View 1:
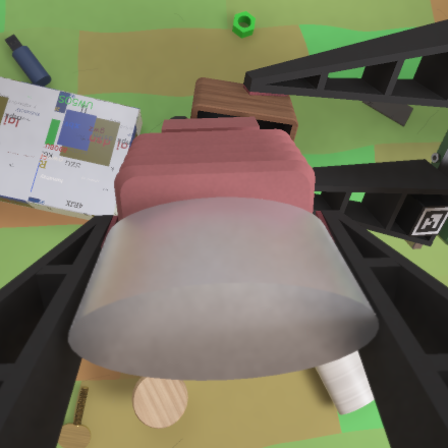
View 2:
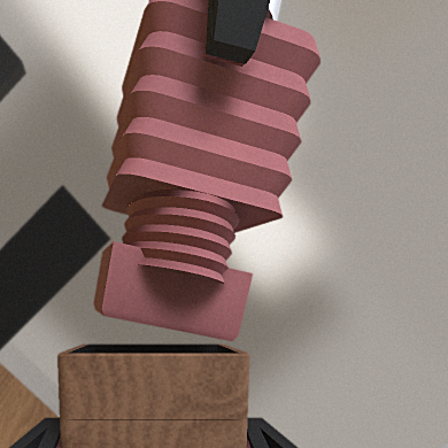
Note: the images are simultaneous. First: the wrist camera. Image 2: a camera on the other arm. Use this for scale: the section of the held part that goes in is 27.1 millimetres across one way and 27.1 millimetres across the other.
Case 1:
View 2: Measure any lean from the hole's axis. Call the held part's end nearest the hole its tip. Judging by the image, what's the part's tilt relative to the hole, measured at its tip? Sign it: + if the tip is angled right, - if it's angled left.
-11°

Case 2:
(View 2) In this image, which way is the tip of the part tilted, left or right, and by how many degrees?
Left, 11 degrees

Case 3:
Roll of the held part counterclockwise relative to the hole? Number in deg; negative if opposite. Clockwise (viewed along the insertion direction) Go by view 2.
10

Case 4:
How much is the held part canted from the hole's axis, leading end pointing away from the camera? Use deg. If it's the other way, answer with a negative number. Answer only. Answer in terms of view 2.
1

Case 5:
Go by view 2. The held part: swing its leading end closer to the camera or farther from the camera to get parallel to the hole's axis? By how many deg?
1° closer

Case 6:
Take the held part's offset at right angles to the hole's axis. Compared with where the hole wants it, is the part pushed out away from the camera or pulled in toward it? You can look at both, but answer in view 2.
Pushed out

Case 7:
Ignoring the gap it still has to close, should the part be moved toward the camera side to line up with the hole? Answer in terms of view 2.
Yes
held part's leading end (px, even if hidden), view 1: (210, 159)
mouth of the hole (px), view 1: (236, 159)
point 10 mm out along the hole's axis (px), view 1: (237, 175)
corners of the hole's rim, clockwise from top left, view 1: (197, 110), (292, 124), (271, 202), (186, 190)
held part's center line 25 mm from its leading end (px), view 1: (213, 189)
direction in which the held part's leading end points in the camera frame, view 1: [-0.04, -0.41, 0.91]
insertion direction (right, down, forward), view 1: [0.01, -0.58, 0.81]
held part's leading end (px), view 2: (158, 324)
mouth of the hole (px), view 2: (153, 348)
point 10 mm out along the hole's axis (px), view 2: (153, 297)
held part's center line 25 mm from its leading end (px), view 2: (182, 203)
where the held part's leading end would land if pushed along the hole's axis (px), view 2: (158, 345)
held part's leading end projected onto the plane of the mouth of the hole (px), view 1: (211, 153)

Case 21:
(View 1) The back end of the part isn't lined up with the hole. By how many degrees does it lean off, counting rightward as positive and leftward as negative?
+3°

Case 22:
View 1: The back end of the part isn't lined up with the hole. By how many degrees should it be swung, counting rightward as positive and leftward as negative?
-3°

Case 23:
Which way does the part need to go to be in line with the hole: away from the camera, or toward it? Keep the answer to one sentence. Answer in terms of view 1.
It needs to go away from the camera.

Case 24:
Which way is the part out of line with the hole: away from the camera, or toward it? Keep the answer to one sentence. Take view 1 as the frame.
It is out of line toward the camera.

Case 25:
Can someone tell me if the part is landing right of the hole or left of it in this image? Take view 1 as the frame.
It's landing left of it.

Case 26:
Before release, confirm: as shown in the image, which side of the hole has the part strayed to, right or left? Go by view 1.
Left
